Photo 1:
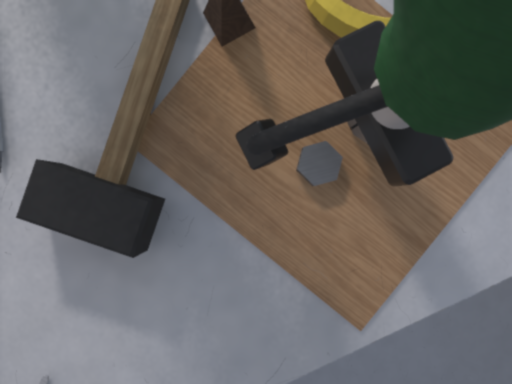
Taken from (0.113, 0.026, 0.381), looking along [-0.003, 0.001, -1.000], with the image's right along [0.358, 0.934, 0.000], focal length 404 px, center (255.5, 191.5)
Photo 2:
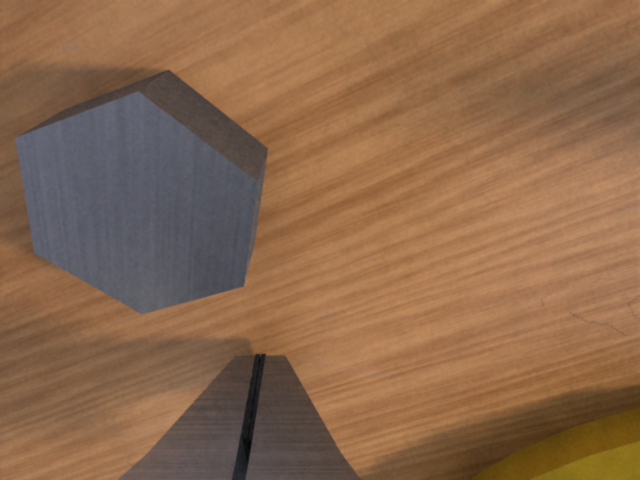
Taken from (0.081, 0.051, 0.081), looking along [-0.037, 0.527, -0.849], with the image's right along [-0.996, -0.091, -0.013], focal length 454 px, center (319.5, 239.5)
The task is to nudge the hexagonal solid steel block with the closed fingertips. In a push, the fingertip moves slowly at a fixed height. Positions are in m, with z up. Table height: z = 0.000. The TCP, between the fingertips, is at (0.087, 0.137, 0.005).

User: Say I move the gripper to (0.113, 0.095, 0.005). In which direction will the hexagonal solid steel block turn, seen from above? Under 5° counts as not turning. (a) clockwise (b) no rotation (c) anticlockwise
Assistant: a
